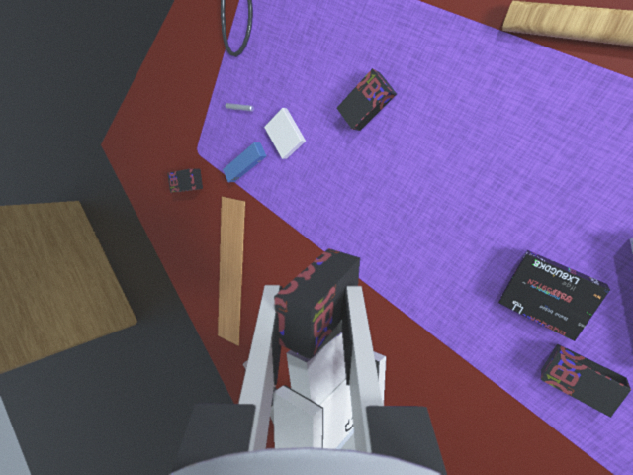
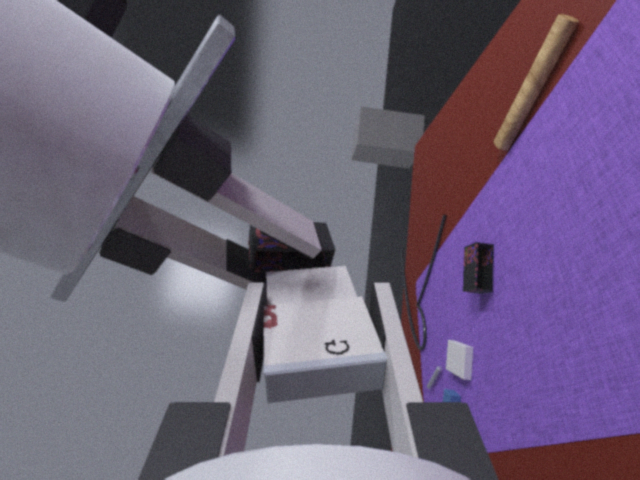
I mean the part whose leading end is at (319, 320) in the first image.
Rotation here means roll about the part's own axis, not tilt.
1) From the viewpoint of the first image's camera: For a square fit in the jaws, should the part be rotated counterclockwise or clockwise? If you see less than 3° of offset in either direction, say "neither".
counterclockwise
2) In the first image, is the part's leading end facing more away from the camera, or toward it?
away
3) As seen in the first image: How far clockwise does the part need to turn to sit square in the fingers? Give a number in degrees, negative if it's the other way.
-30.3
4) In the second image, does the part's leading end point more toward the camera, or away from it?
toward
